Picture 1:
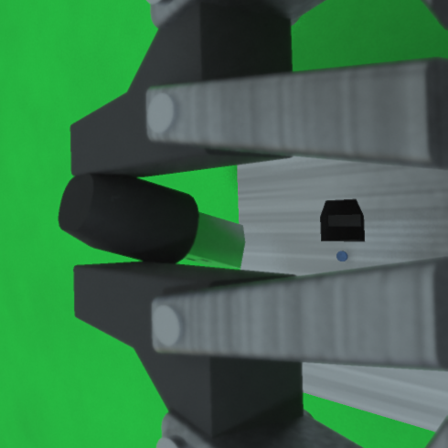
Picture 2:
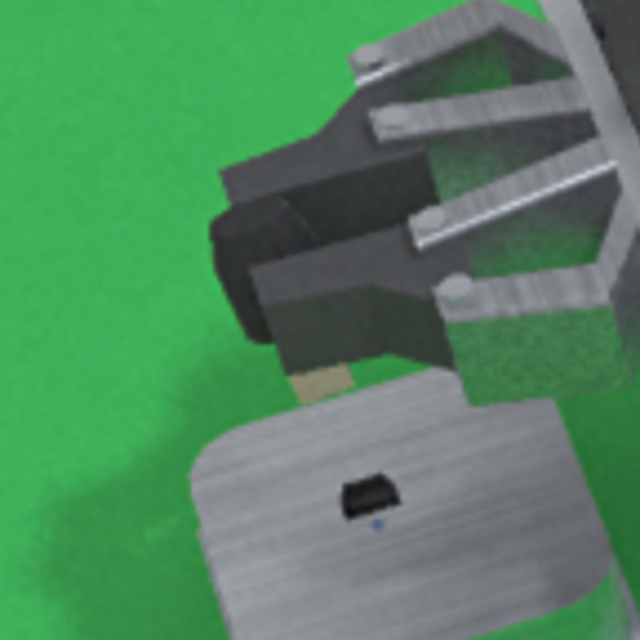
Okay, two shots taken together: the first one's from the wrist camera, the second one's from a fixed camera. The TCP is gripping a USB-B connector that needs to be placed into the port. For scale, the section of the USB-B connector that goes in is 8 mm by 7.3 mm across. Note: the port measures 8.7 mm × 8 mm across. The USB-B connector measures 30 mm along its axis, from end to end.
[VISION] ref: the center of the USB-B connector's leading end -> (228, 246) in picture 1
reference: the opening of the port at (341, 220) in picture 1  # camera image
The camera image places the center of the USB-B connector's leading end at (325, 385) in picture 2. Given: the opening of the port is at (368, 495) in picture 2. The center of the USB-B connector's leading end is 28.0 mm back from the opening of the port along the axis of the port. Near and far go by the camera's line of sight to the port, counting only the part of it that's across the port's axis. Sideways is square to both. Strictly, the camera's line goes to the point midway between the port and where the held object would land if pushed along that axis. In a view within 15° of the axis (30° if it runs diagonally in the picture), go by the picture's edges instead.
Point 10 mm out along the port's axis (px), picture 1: (305, 221)
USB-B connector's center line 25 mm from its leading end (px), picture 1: (102, 210)
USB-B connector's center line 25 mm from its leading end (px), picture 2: (260, 243)
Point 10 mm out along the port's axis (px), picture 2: (353, 450)
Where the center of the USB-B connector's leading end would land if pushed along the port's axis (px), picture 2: (367, 514)
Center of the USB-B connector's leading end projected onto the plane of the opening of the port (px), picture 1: (336, 241)
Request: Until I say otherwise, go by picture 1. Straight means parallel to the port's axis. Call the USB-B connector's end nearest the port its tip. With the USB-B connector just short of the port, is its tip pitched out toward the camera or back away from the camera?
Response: Out toward the camera
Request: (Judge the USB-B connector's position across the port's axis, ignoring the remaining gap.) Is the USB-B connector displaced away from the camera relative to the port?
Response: Yes
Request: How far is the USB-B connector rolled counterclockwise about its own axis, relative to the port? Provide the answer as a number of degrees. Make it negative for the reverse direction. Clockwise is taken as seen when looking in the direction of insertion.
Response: 0
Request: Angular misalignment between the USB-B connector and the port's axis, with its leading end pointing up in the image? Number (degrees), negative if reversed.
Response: -15
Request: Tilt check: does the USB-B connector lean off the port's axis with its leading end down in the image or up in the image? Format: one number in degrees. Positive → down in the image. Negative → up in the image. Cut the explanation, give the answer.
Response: 15
